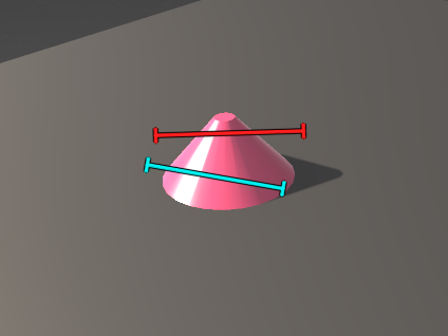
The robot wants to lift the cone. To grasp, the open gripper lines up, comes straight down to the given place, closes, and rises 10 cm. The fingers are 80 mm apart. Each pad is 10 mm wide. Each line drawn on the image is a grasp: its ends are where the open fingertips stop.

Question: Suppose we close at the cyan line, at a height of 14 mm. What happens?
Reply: It slips out as the fingers close.
